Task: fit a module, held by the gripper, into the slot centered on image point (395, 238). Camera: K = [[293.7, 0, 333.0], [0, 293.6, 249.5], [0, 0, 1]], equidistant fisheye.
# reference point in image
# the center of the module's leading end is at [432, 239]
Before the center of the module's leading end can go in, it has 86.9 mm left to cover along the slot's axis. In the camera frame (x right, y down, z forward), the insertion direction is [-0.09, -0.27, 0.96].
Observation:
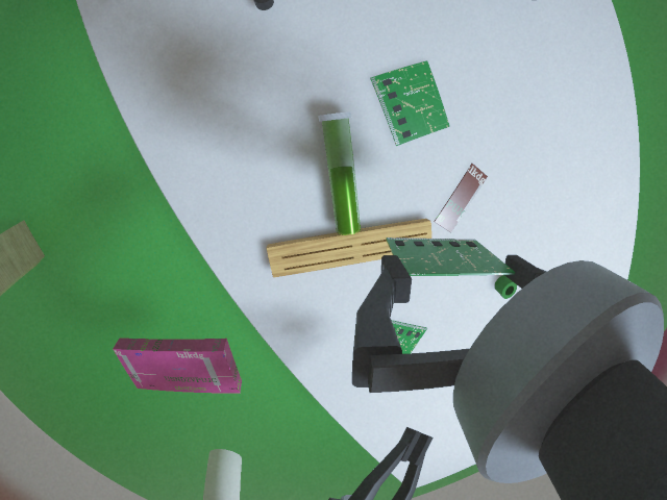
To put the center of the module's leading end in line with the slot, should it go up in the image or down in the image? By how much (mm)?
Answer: 21 mm down

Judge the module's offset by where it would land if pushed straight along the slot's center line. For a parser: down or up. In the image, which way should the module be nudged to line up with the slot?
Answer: down

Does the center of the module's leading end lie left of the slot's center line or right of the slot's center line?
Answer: Right

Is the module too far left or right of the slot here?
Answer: right

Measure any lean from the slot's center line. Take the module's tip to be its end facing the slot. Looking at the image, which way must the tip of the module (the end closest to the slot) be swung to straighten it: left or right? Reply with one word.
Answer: left

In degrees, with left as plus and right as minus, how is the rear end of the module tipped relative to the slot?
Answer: +6°

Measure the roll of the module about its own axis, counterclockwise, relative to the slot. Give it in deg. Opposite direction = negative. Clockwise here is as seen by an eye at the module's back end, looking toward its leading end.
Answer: -8

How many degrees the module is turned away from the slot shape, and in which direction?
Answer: 8° clockwise

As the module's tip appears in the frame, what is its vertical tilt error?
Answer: Tip tilted up

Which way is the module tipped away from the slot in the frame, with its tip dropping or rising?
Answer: rising
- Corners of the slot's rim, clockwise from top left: [361, 243], [426, 232], [426, 234], [362, 245]
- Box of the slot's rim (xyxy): [361, 232, 426, 245]
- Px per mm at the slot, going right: 0.9
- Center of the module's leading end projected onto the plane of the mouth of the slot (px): [399, 219]
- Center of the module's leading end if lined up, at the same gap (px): [426, 265]
